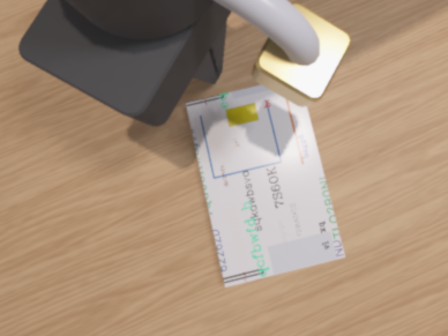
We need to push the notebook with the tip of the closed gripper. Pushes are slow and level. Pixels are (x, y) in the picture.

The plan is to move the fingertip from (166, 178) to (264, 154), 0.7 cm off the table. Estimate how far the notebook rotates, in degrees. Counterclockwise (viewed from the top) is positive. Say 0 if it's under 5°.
-26
